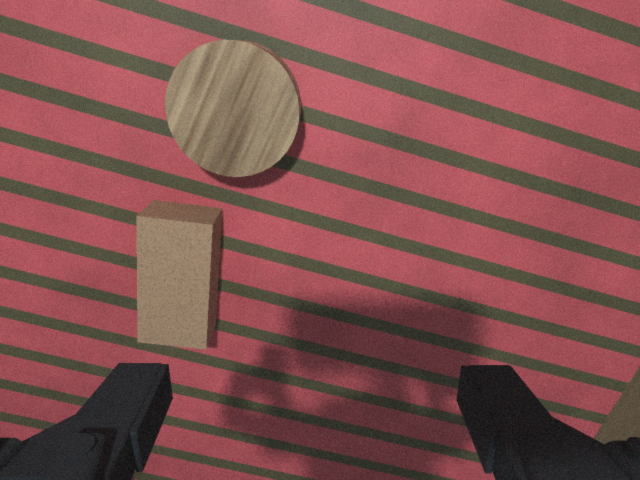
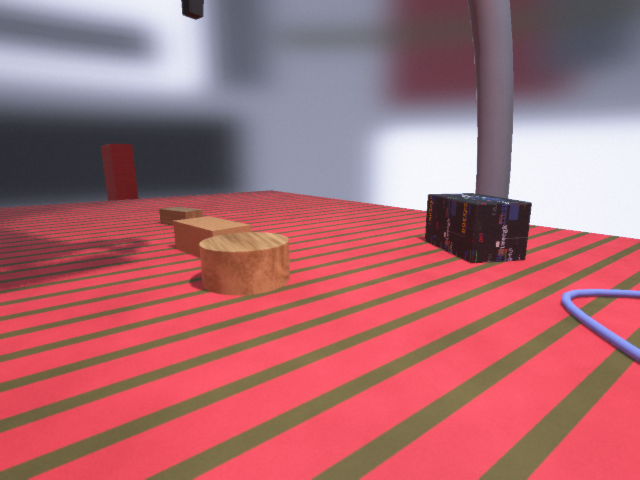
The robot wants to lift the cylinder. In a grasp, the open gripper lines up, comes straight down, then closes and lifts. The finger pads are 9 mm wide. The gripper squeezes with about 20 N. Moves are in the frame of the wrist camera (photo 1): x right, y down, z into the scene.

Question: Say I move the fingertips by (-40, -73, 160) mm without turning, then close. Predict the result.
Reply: A finger catches its edge, and pushes it aside.

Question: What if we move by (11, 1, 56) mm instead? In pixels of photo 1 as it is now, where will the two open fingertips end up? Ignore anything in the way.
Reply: (257, 333) and (445, 335)

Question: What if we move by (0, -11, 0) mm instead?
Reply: (171, 328) and (458, 330)
